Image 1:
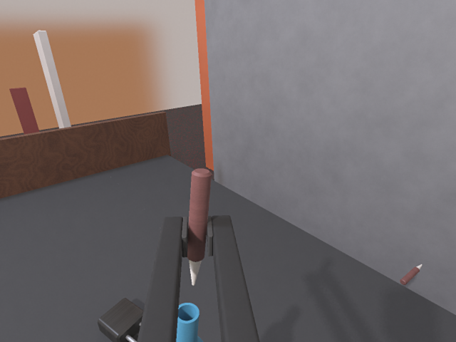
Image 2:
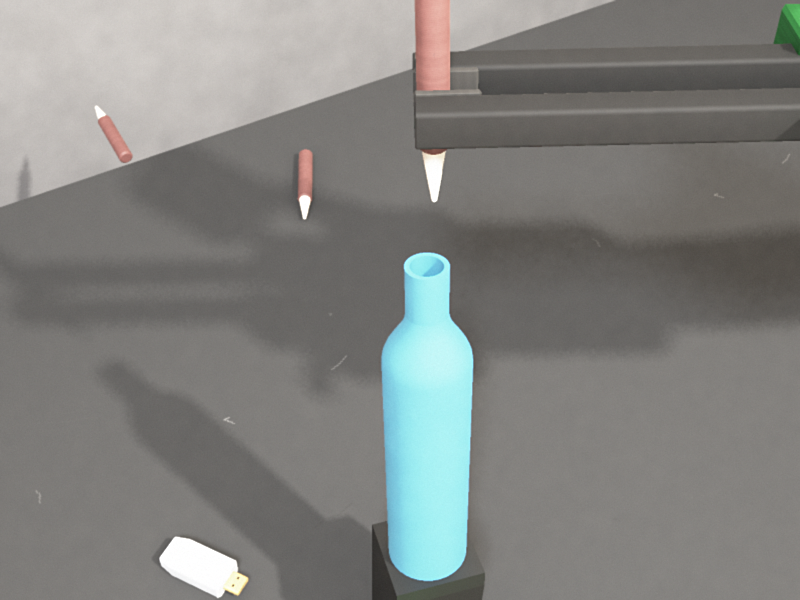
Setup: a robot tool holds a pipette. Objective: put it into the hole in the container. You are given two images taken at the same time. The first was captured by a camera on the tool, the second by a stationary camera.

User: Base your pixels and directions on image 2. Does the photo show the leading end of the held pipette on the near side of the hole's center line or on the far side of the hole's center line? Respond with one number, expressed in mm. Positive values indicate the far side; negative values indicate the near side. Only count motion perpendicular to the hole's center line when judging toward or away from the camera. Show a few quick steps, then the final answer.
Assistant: Image 2: tip at (434, 200), hole at (426, 266)
Image 1: tip at (193, 284), hole at (187, 312)
Let g be the gap along the axis, d the offset away from image 2's camera, and s the offset to the right in image 2
s ≈ 1.9 mm
In image 2 it looks 17.2 mm out along the axis: 0.8 g + 0.6 d = 17.2
In image 1 it looks 2.2 mm across the axis (right is positive): 1.0 d - 0.01 s = 2.2
Solving: g = 19.8 mm, d = 2.2 mm
=> 2.2
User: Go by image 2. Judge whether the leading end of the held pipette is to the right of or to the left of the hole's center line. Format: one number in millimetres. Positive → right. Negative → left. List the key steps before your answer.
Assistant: Tip at (434, 200), hole at (426, 266)
Gap along the axis ≈ 19.7 mm
Pushed straight in, it lands at (434, 261)
Its miss has a component of 7.1 px right
Scale that way ≈ 3.69 px/mm
Offset = 7.1 / 3.69 = 1.9 mm
=> 1.9
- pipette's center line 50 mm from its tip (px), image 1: (200, 186)
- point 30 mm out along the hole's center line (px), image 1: (189, 263)
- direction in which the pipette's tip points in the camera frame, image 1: [-0.10, 0.94, 0.33]
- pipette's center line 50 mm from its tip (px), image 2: (432, 14)
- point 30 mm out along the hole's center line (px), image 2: (426, 170)
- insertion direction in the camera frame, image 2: [0.01, 0.78, 0.62]
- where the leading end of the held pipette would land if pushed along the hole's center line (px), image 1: (191, 315)
